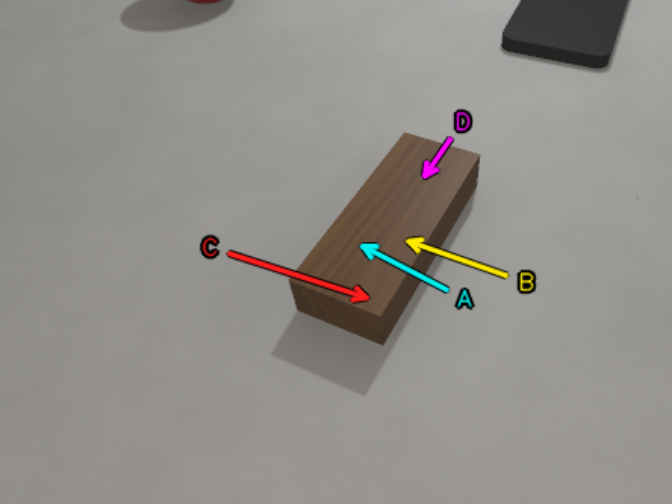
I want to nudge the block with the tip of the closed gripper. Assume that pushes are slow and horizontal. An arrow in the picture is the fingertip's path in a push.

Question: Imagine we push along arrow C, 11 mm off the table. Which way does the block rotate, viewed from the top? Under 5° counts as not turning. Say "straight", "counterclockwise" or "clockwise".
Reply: counterclockwise
